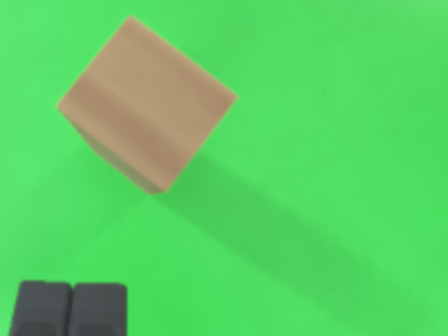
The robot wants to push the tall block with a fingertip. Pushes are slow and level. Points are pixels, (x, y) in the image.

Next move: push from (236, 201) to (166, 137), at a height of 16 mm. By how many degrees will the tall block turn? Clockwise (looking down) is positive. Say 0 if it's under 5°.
-29
